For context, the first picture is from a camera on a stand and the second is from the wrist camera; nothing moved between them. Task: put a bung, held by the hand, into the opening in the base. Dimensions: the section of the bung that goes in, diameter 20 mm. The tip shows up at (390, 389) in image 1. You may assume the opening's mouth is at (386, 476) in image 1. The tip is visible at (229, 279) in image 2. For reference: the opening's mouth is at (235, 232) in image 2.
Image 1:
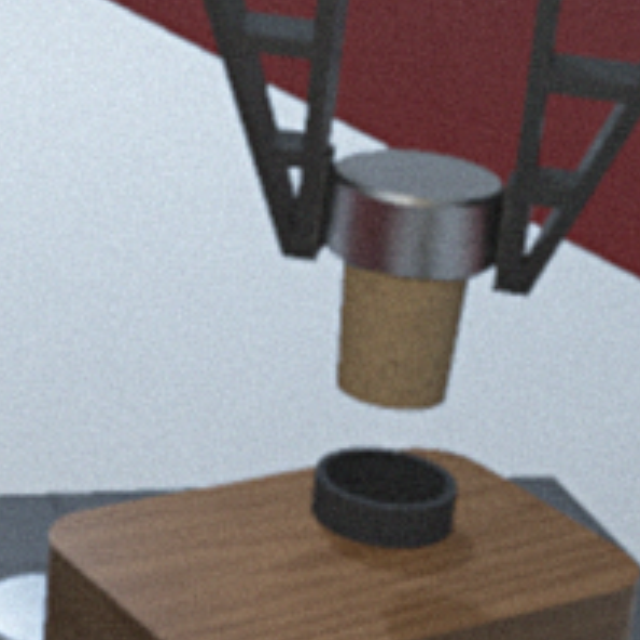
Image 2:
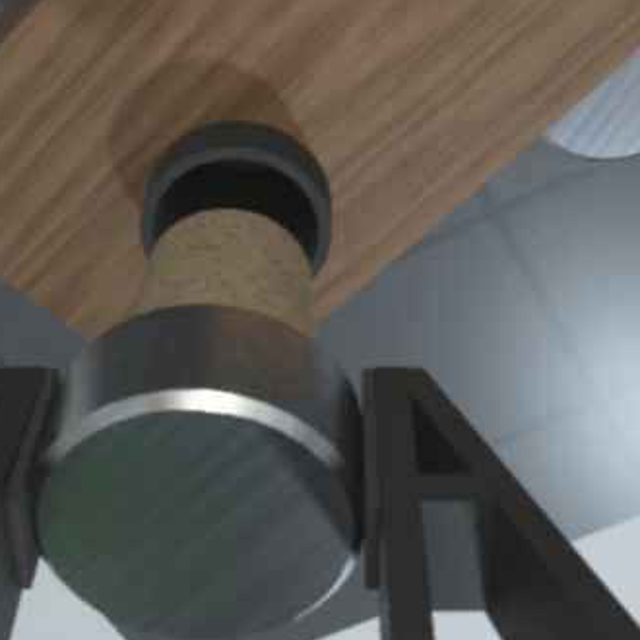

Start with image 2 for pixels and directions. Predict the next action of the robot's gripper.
Shift the bung 4.5 mm away from the camera. Then push it straight in.
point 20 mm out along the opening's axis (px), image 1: (398, 366)
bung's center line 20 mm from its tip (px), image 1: (405, 274)
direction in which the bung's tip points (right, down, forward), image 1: [-0.07, 0.96, 0.26]
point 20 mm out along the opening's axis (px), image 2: (224, 326)
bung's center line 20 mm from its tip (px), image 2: (213, 398)
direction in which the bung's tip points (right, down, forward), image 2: [0.00, -0.48, 0.87]
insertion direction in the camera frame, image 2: [-0.01, -0.47, 0.88]
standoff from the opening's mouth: 17.6 mm
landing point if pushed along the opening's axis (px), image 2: (238, 200)
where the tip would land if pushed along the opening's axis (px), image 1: (379, 487)

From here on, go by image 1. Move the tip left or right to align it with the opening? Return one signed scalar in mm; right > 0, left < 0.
0.8

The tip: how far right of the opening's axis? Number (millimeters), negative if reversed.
-0.8
